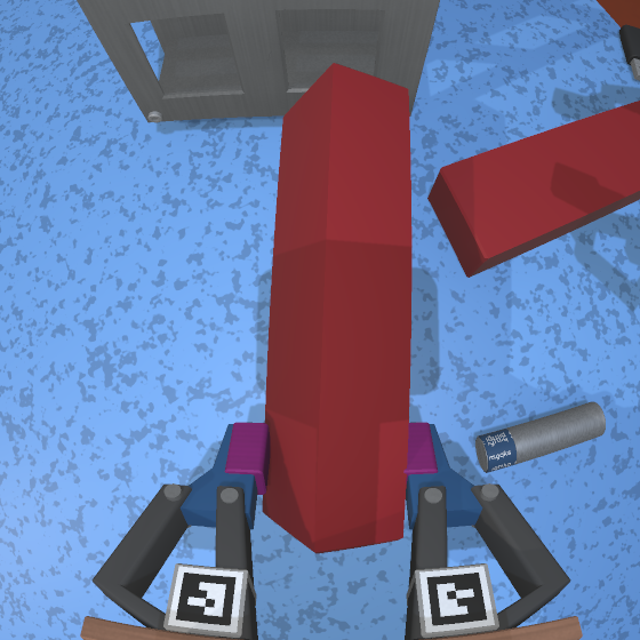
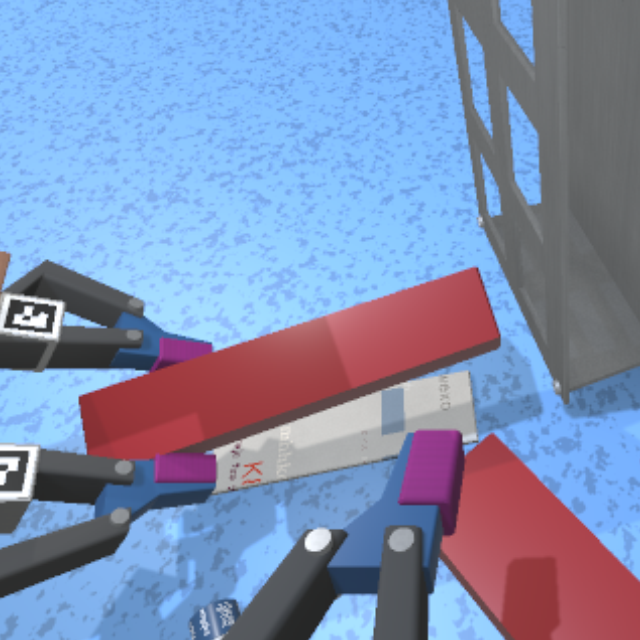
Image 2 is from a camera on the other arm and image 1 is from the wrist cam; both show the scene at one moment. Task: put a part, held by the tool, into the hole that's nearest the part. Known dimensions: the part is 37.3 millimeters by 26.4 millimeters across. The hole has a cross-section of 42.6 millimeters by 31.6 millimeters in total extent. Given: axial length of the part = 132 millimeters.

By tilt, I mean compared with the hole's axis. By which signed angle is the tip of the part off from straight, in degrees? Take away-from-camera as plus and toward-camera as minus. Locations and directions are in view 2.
-4°
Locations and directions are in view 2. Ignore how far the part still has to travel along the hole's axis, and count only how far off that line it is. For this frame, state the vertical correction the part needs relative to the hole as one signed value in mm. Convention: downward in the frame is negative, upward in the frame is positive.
+4.8 mm
